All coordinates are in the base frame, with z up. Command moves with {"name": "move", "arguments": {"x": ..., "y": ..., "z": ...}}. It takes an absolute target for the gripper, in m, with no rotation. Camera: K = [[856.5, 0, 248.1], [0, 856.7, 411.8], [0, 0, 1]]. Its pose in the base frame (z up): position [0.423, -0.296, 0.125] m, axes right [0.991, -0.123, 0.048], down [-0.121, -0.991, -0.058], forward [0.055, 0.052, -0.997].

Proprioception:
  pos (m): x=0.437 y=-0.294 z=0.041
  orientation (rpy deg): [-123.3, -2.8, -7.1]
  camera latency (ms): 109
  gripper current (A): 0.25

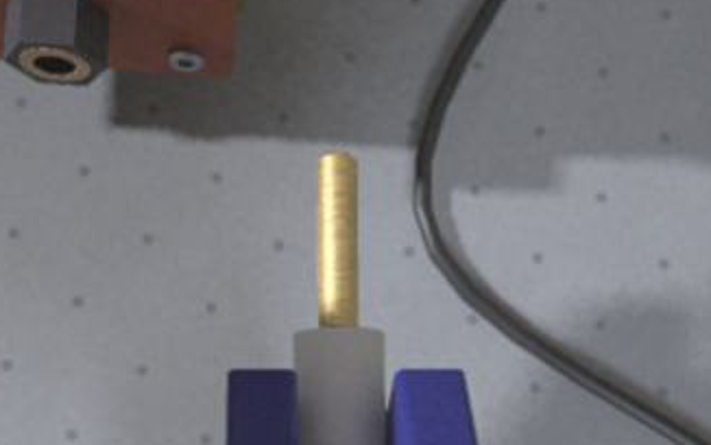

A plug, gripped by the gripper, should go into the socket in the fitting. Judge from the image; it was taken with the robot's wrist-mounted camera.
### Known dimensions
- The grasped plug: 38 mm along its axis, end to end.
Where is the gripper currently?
x=0.437 y=-0.294 z=0.041
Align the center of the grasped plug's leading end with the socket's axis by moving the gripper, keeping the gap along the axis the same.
{"name": "move", "arguments": {"x": 0.408, "y": -0.289, "z": 0.036}}
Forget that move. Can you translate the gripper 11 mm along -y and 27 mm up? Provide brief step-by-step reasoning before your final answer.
Now at x=0.437 y=-0.294 z=0.041
Move by x=0.000 y=-0.011 z=0.027
x: 0.437 + 0.000 = 0.437
y: -0.294 - 0.011 = -0.305
z: 0.041 + 0.027 = 0.068
Final answer: {"name": "move", "arguments": {"x": 0.437, "y": -0.305, "z": 0.068}}
